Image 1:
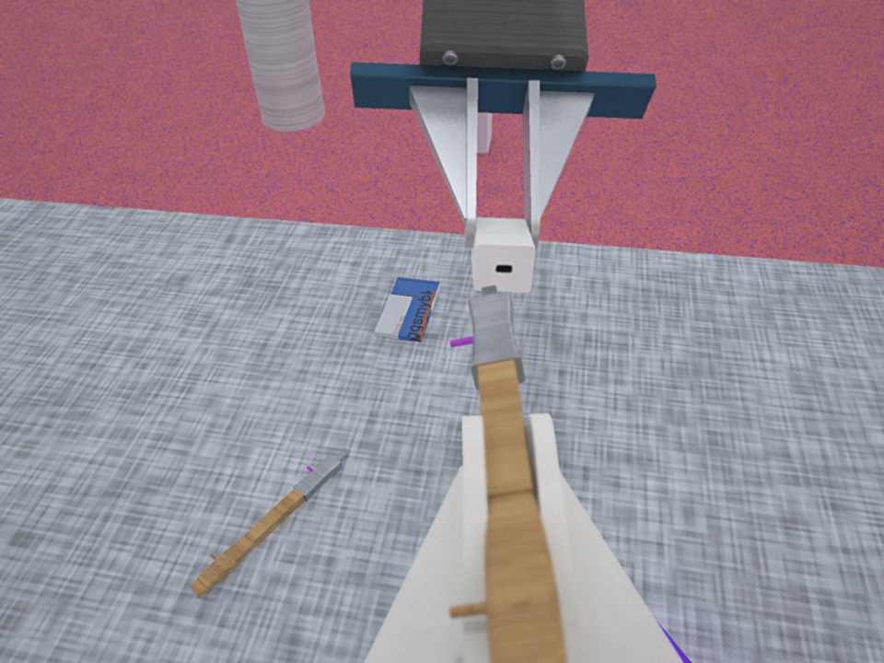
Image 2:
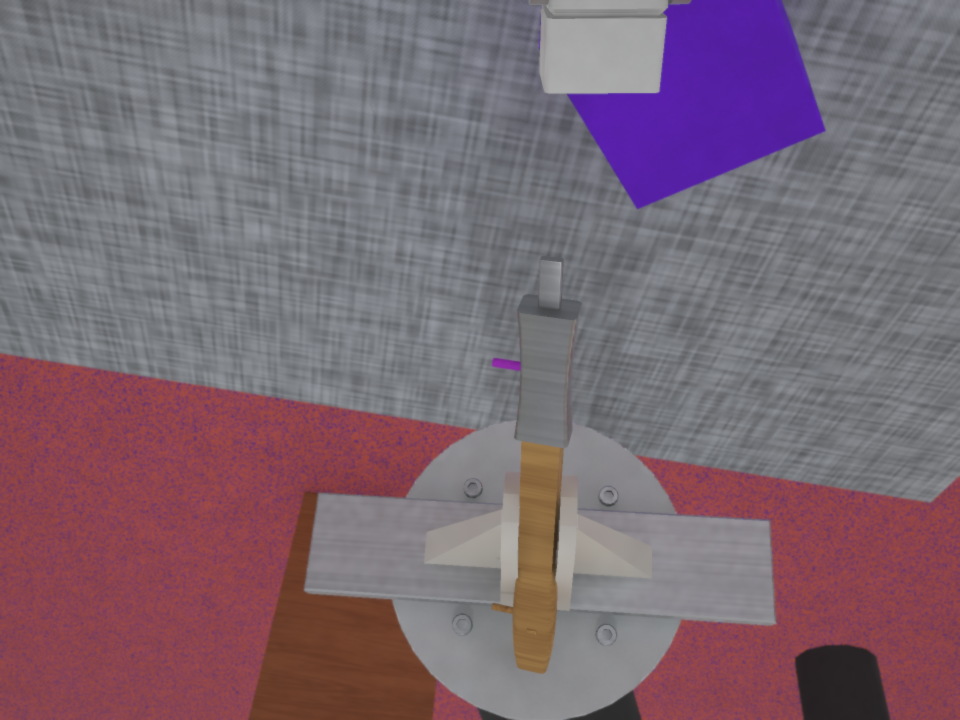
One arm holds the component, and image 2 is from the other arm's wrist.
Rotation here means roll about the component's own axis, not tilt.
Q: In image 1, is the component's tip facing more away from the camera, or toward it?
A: away
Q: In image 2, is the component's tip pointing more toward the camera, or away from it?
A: toward
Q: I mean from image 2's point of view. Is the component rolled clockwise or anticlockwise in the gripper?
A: clockwise
